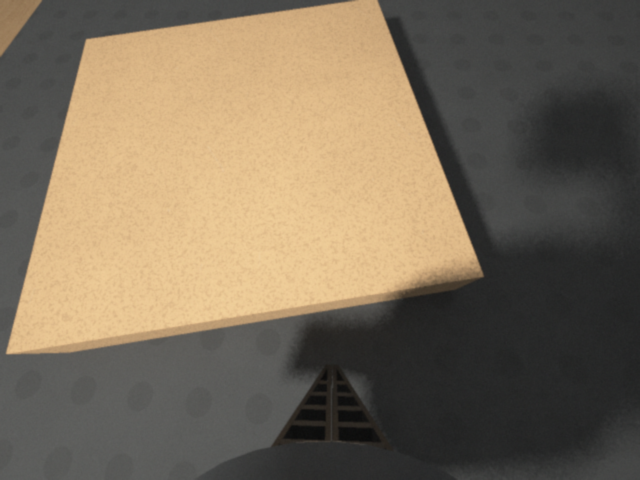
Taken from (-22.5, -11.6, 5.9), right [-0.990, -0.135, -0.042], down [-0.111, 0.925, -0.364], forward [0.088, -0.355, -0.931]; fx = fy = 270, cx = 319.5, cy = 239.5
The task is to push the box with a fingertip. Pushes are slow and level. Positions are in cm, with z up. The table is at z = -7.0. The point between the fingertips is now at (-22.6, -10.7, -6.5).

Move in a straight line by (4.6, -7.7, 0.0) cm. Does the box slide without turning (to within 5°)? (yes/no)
yes
